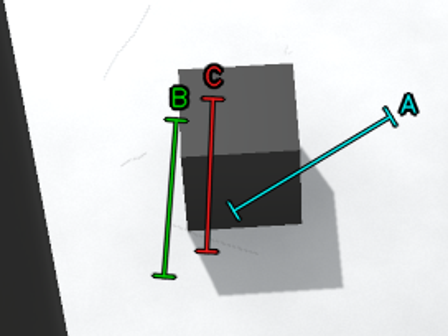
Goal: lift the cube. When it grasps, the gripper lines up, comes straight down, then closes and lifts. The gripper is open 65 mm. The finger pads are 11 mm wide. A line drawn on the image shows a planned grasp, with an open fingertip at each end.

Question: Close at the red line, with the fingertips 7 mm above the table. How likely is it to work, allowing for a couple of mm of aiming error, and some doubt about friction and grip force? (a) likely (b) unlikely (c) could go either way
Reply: a
